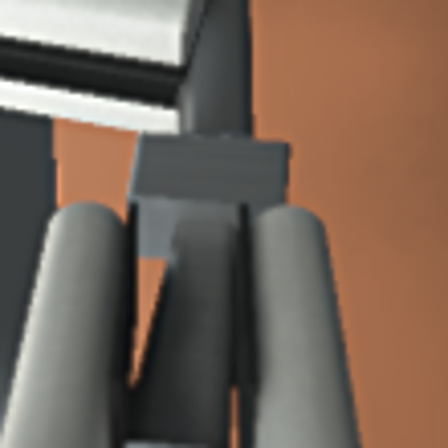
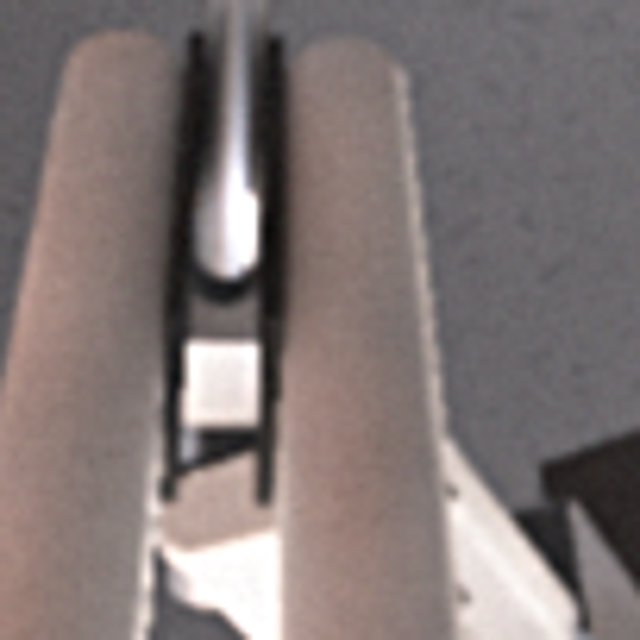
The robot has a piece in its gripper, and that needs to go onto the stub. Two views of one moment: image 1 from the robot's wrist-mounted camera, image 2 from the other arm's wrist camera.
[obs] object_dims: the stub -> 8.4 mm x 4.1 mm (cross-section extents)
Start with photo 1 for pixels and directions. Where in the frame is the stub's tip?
(215, 141)

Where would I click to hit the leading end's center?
(214, 167)

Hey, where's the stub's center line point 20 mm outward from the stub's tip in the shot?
(213, 306)

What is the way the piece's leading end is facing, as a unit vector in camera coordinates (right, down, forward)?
[0.15, -0.70, 0.70]

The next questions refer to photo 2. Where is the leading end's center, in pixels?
(225, 262)

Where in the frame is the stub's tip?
(228, 231)

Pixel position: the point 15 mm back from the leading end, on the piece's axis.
(226, 402)

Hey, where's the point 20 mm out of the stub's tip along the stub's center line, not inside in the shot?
(221, 400)

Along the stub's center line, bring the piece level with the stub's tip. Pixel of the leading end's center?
(226, 232)

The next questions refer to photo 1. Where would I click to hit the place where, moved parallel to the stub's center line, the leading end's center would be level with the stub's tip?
(214, 142)

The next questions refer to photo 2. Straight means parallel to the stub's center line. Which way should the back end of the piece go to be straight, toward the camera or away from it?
Away from the camera, by 5°.

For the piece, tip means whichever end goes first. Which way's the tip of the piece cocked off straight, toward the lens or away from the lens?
Away

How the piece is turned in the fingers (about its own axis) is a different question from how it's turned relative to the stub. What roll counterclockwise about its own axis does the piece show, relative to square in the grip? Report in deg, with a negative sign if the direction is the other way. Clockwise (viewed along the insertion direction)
+2

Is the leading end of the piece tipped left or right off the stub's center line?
Left
